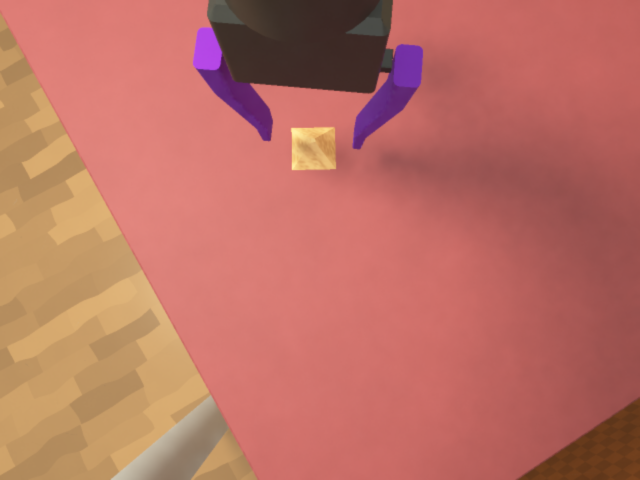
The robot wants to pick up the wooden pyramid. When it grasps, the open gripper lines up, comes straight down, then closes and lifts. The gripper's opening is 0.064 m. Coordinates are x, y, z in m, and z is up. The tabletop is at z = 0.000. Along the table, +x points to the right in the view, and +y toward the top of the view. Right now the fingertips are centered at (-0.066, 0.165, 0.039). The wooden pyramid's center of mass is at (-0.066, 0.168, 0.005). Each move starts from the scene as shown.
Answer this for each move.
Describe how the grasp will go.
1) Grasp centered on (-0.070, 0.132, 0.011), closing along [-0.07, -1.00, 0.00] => A finger hits the wooden pyramid on the way in.
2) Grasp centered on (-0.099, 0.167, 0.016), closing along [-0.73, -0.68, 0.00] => The fingers miss it, and close on air.
